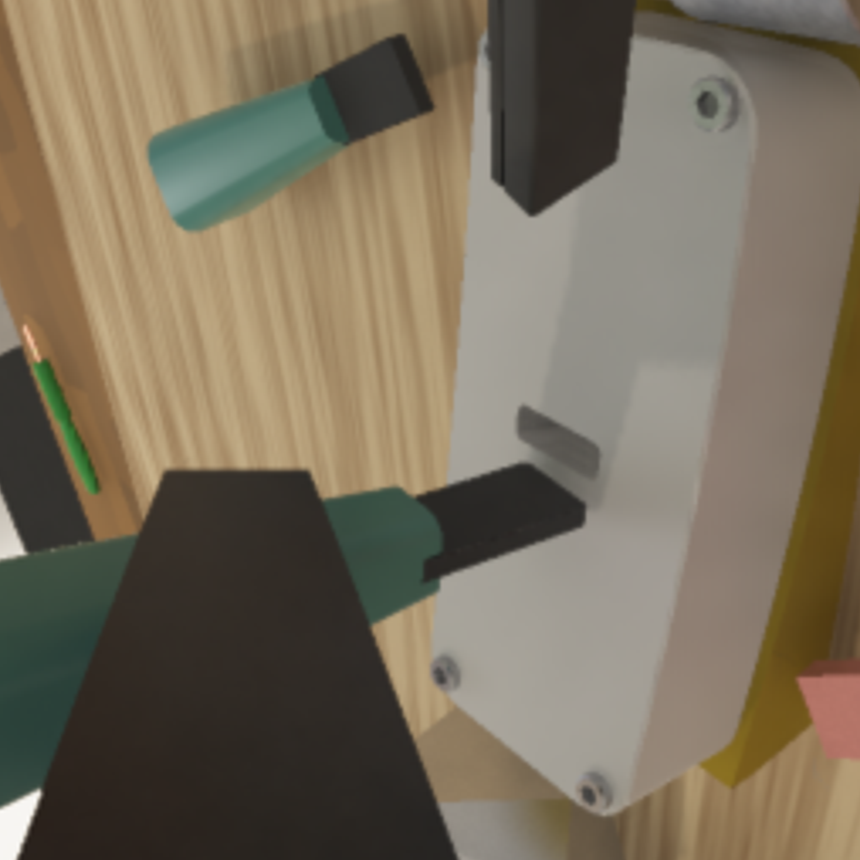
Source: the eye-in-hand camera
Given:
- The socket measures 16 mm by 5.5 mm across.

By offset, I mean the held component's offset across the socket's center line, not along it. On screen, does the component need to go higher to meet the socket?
Yes

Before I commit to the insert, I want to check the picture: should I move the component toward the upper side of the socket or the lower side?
Move it toward the upper side in the picture.

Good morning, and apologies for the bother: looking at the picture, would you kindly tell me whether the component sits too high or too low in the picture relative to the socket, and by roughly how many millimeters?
Too low, by 6.5 mm

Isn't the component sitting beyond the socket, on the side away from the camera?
Yes

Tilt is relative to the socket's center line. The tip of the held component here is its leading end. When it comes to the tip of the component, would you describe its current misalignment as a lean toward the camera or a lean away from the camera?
Toward

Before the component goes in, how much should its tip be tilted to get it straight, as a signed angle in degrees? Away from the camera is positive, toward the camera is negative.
+8°

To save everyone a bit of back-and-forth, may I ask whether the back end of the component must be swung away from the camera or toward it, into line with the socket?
Toward
